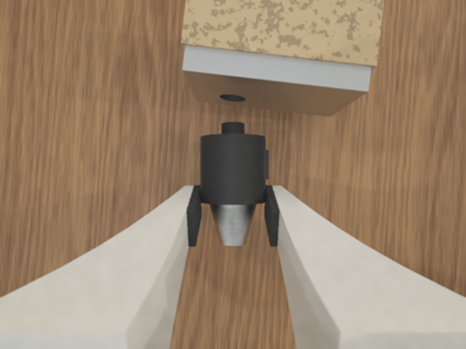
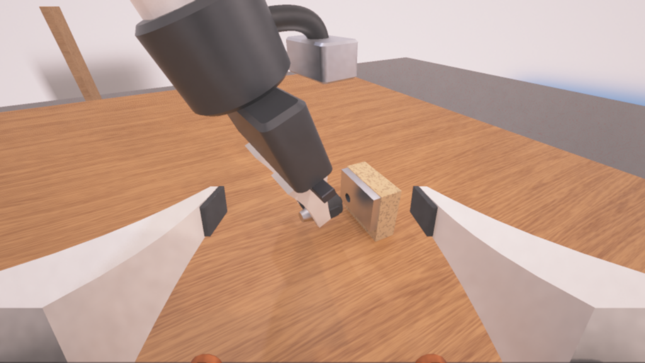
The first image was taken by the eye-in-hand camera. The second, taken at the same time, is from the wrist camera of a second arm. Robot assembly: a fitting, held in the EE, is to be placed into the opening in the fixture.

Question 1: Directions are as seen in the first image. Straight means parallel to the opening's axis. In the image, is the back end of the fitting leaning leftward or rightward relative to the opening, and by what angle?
Rightward, 7°
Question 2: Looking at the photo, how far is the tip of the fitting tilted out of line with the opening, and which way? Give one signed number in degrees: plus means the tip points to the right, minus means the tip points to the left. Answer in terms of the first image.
-7°
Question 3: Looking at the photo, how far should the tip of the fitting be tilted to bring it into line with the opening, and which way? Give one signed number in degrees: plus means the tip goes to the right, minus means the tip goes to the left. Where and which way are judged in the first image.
7°
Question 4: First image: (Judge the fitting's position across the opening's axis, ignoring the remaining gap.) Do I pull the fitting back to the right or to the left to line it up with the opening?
left
